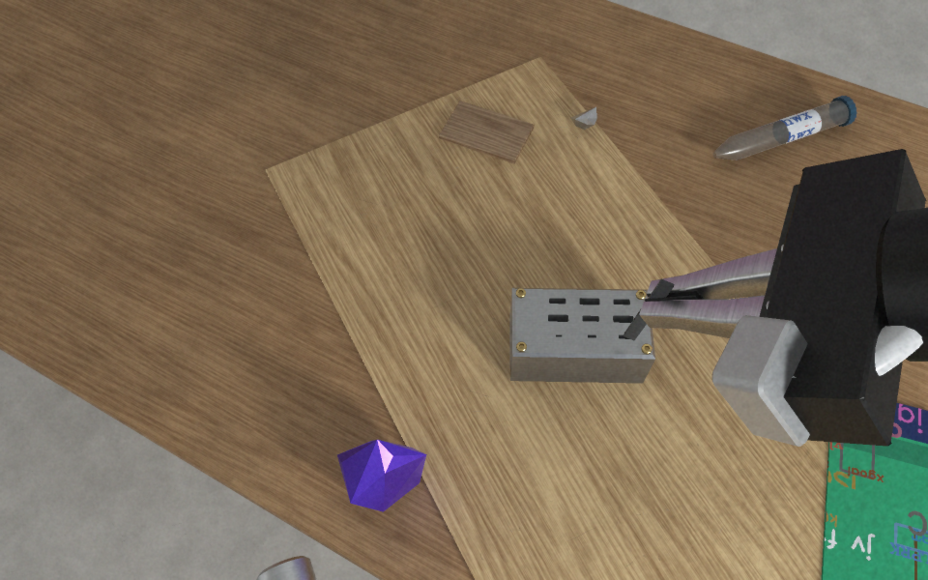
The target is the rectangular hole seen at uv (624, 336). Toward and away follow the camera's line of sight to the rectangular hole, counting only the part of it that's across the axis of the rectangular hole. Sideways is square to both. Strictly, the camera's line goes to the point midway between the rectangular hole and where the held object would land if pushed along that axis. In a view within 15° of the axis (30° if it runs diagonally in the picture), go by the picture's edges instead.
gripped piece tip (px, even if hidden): [629, 337]
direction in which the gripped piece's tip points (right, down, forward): [-0.09, 0.47, 0.88]
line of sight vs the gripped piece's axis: 30°
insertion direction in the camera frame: [0.02, 0.49, 0.87]
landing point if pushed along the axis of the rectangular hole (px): [625, 346]
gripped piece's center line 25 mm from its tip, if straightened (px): [637, 318]
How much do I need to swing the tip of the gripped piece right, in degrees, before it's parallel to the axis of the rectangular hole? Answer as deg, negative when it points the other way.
6
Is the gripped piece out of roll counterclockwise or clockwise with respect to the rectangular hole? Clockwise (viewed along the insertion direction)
clockwise
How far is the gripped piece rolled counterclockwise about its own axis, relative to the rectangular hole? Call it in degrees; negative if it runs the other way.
-22
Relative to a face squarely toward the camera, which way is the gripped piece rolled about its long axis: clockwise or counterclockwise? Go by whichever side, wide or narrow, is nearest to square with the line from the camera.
counterclockwise
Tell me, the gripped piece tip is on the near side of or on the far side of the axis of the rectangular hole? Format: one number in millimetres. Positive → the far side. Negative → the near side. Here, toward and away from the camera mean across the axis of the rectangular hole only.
-6.0
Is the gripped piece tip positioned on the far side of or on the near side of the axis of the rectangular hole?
near side
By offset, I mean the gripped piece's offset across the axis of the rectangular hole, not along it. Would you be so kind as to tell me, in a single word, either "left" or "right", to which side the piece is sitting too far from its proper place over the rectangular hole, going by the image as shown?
right
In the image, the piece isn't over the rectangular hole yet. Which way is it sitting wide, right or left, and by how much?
Right, 2.4 mm
